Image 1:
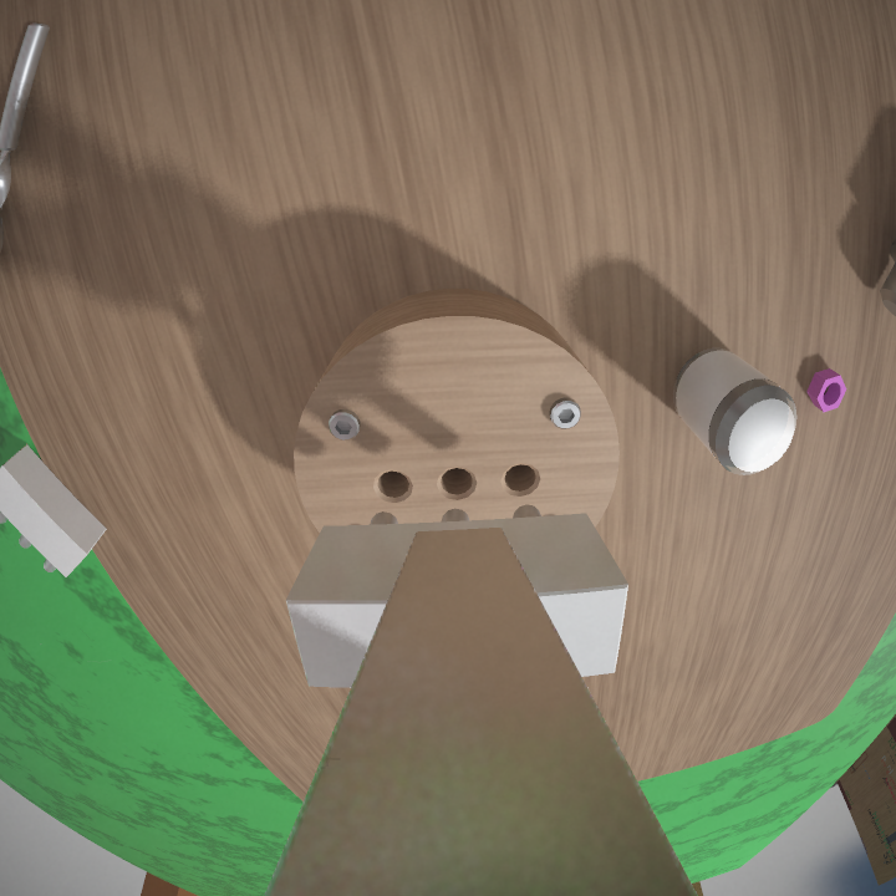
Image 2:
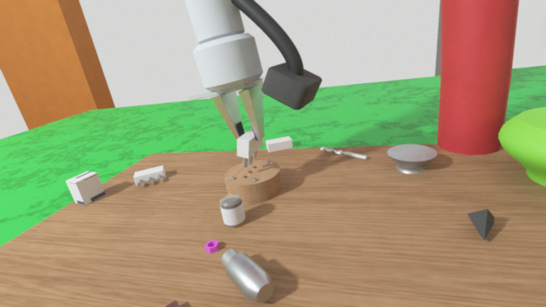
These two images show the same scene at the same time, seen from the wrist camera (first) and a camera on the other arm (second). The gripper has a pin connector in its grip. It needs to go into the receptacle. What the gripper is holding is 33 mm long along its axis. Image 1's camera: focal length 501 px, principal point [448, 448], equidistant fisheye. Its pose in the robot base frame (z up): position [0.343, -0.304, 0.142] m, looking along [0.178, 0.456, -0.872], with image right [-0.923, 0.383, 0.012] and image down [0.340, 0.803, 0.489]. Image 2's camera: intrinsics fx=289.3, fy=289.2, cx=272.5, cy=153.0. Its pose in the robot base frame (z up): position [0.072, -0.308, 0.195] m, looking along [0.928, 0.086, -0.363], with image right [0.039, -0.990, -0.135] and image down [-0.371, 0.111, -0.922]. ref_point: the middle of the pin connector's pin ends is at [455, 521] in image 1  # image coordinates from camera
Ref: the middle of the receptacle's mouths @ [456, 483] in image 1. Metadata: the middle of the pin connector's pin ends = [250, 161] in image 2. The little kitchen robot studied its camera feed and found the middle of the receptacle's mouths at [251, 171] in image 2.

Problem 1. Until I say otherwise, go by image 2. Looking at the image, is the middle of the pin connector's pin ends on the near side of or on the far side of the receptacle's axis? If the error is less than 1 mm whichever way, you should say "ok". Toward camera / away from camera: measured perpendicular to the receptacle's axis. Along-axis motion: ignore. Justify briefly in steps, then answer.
Image 2: leading end at [250, 161], receptacle at [251, 171]
Image 1: leading end at [455, 521], receptacle at [456, 483]
Let g be the gap along the axis, d the offset away from image 2's camera, and s the offset to the right in image 2
s ≈ 0.3 mm
In image 2 it looks 10.7 mm out along the axis: 0.91 g + 0.41 d = 10.7
In image 1 it looks -0.5 mm across the axis (right is positive): -0.87 d - 0.5 s = -0.5
Solving: g = 11.6 mm, d = 0.4 mm
So: ok

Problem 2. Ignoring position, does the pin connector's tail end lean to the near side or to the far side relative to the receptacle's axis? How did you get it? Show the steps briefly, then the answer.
If it were straight, the pin connector would be seen about 68° from end-on
It's seen about 62° from end-on
Its tail end leans 68 - 62 = 6° to the near side, so its leading end points to the far side
So: Near side

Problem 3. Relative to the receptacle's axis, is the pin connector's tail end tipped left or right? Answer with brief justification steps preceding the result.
Leading end at [250, 161]
30 mm back along its center line: [250, 136]
If it were straight, that would be at [245, 135]
The difference has a component of 5.3 px right
At about 0.95 px/mm, that's 5.3 / 0.95 = 5.6 mm
Its tail end leans asin(5.6 / 30) = 11° that way, so its leading end points left
So: Right
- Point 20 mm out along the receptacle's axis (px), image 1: [460, 554]
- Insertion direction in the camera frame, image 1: [-0.01, -0.49, 0.87]
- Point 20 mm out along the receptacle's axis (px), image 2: [248, 154]
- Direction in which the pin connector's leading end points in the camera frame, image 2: [-0.07, 0.90, 0.44]
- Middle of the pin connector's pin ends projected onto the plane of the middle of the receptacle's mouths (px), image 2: [251, 171]
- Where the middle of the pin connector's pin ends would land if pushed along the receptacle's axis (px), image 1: [453, 483]

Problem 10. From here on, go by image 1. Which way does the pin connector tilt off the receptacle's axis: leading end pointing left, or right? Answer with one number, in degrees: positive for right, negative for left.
0
